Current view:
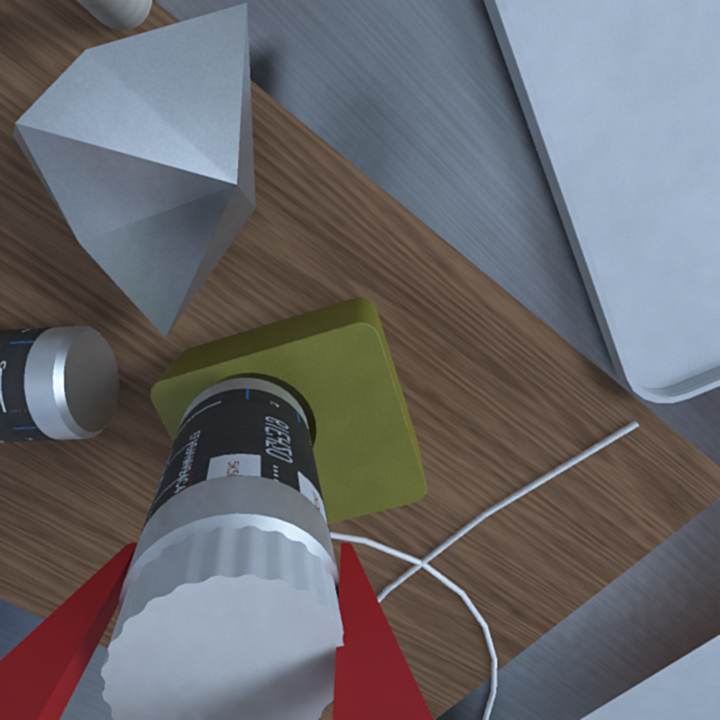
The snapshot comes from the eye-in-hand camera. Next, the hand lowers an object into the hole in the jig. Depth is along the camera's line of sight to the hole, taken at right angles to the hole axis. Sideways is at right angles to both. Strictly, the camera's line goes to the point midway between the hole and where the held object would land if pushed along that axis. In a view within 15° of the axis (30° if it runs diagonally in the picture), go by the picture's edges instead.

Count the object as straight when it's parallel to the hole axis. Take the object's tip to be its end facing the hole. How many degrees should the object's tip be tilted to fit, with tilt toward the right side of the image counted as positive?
8°
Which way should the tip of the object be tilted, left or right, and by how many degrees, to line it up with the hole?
Right, 8 degrees
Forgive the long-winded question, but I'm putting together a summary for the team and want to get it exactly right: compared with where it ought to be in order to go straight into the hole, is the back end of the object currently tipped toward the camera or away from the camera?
Toward
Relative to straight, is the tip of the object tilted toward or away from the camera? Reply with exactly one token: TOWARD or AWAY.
AWAY
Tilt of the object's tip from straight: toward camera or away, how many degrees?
Away, 9°
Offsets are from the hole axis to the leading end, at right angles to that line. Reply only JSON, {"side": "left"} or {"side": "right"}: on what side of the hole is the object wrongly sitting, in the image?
{"side": "left"}
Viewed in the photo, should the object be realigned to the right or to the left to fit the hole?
Right
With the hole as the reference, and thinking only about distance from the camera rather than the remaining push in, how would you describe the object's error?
Closer to the camera than the target
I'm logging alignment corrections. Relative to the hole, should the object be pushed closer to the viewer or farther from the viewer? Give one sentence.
It should be pushed farther from the viewer.
